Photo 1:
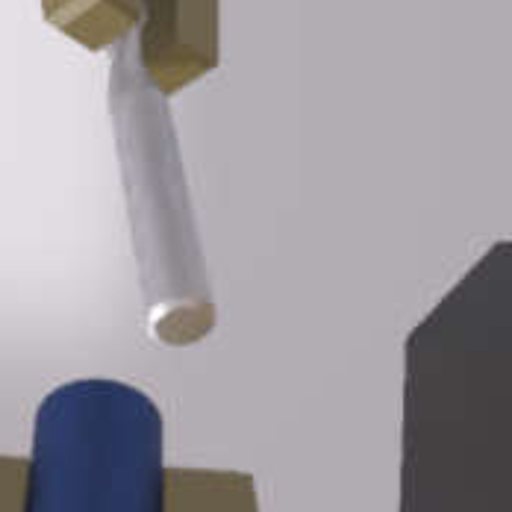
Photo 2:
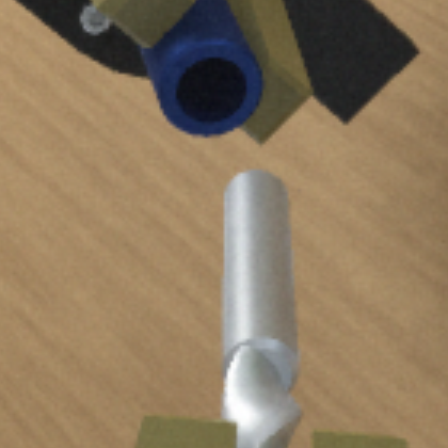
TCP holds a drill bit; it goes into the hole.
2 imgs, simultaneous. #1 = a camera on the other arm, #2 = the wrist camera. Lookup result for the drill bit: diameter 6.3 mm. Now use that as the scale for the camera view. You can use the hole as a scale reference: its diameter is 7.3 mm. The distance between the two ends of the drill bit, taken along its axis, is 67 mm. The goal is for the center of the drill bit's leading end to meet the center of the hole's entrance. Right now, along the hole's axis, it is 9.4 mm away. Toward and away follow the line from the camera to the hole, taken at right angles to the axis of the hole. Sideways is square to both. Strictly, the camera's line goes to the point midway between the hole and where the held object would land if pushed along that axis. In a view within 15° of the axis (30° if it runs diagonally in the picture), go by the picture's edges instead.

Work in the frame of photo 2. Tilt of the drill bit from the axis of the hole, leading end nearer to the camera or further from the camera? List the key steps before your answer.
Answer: If it were straight, the drill bit would be seen about 32° from end-on
It's seen about 28° from end-on
Its back end leans 32 - 28 = 4° nearer to the camera, so its leading end points further from the camera
Answer: Further

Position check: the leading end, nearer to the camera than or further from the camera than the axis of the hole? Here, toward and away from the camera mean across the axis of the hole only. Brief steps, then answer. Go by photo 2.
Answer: Photo 2: leading end at (256, 195), hole at (211, 90)
Photo 1: leading end at (182, 326), hole at (98, 423)
Let g be the gap along the axis, d the offset away from photo 2's camera, and s the offset to the right in photo 2
s ≈ -0.1 mm
In photo 2 it looks 11.1 mm out along the axis: 0.46 g + 0.89 d = 11.1
In photo 1 it looks 8.8 mm out along the axis: 0.7 g + 0.29 d - 0.65 s = 8.8
Solving: g = 9.3 mm, d = 7.7 mm
Answer: Further

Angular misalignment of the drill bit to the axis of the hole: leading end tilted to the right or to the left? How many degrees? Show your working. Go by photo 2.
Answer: Leading end at (256, 195)
30 mm back along its center line: (260, 373)
If it were straight, that would be at (333, 375)
The difference has a component of 66.0 px to the left
At about 12.42 px/mm, that's 66.0 / 12.42 = 5.3 mm
Its back end leans asin(5.3 / 30) = 10° that way, so its leading end points to the right
Answer: Right, 10°
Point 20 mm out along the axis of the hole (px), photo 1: (107, 273)
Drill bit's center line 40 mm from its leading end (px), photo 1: (127, 49)
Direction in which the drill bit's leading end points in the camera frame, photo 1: [0.07, 0.63, -0.77]
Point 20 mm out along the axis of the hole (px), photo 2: (252, 185)
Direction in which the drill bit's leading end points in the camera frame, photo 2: [0.00, -0.37, 0.93]
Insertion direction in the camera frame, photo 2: [-0.20, -0.38, 0.91]
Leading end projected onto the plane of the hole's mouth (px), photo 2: (237, 151)
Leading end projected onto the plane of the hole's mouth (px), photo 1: (183, 401)
